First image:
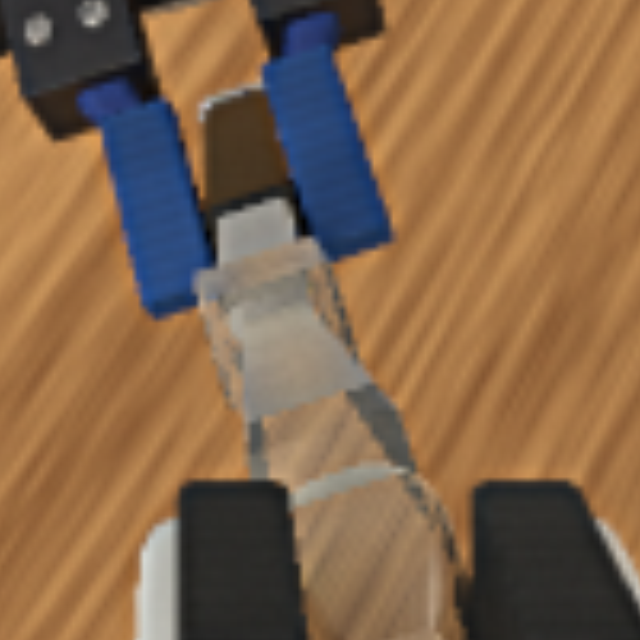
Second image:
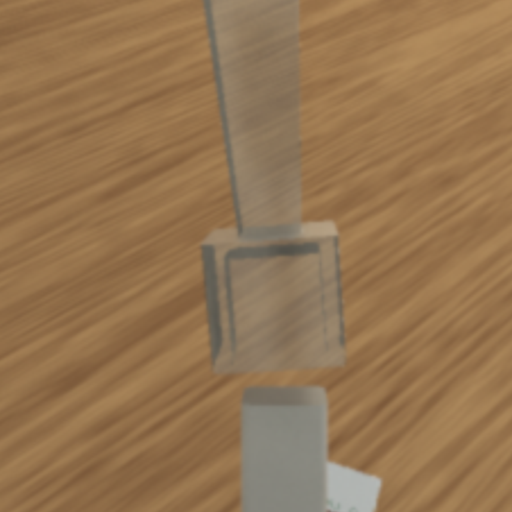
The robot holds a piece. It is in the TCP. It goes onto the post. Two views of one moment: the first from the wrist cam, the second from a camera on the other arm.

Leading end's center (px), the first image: (268, 304)
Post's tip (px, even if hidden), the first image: (267, 302)
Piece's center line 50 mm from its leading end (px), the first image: (324, 452)
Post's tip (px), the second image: (284, 395)
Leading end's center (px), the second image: (280, 354)
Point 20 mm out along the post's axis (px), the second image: (284, 221)
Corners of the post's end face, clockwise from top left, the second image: (244, 386), (324, 386), (328, 405), (240, 405)
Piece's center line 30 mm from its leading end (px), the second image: (259, 84)
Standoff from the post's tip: 5.2 mm
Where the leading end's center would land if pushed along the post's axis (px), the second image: (280, 399)
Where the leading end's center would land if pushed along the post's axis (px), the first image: (266, 288)
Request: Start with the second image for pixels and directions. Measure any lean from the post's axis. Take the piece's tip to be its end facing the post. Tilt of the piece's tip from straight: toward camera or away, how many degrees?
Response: Away, 5°
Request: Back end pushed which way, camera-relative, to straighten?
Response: Away from the camera.
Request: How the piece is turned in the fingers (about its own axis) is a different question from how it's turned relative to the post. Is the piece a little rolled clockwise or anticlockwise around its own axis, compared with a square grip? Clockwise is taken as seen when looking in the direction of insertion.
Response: Anticlockwise
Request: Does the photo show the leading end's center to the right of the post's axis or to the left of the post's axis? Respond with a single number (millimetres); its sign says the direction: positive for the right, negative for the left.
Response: -0.4
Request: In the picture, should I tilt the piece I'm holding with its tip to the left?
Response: Yes
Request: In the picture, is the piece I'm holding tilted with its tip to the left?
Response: No
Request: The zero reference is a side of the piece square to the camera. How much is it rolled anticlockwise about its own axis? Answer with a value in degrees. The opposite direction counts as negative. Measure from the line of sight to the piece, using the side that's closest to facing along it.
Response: -3
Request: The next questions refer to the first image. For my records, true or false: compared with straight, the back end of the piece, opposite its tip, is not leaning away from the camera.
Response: True
